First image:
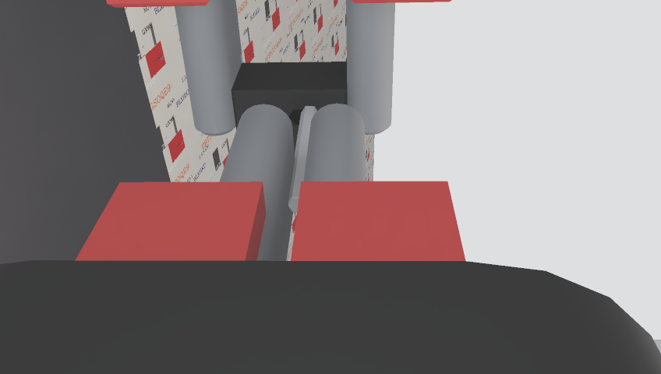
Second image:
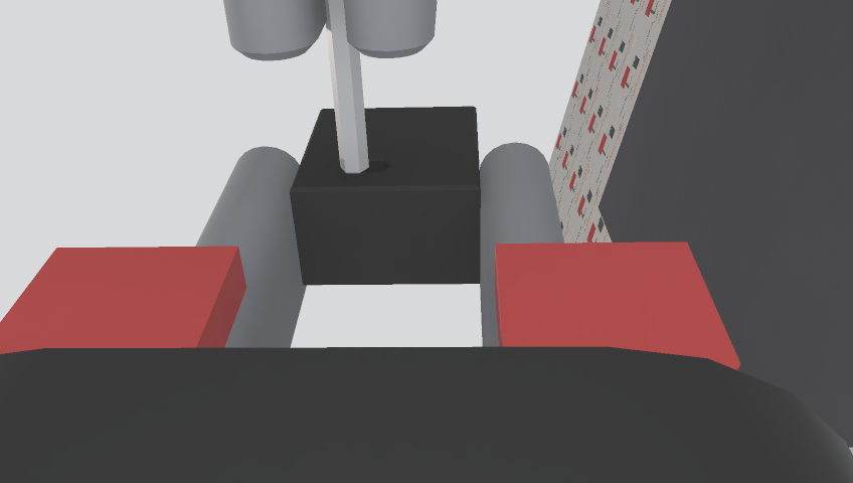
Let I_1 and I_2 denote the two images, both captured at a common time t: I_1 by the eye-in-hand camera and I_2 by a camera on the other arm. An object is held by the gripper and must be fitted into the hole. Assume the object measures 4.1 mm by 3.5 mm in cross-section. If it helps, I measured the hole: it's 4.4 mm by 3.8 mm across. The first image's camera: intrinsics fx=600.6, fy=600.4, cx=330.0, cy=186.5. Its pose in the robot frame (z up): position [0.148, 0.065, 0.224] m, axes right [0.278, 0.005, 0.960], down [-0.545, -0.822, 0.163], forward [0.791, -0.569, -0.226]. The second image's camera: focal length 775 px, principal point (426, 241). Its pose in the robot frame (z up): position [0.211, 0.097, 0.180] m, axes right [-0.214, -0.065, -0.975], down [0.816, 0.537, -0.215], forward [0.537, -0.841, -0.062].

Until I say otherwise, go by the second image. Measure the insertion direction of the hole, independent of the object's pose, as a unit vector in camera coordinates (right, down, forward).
[0.03, 0.84, 0.54]
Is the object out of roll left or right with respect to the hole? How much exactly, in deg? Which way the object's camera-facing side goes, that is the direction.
2.4° left
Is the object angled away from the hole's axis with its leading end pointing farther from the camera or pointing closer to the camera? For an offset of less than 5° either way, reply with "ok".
ok
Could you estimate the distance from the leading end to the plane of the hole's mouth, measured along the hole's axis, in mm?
0.3
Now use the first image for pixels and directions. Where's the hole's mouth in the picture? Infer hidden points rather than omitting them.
(298, 117)
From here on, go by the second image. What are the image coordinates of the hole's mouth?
(374, 165)
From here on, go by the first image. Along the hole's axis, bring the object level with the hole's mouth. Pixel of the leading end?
(310, 112)
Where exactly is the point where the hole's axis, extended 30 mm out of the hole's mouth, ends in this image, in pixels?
(286, 193)
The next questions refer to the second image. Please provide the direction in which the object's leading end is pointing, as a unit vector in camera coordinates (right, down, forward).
[0.03, 0.84, 0.54]
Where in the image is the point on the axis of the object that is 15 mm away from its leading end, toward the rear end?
(345, 65)
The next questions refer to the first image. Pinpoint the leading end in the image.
(310, 112)
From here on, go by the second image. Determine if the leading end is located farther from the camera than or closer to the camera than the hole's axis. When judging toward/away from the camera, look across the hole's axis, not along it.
closer
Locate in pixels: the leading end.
(354, 168)
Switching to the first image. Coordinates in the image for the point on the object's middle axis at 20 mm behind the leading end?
(303, 159)
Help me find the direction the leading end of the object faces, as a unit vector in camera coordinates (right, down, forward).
[0.03, -0.57, 0.82]
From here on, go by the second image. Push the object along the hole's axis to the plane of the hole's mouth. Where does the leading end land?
(355, 170)
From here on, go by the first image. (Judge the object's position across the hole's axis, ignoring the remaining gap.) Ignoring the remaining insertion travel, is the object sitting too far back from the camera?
No.
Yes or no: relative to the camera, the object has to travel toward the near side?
No
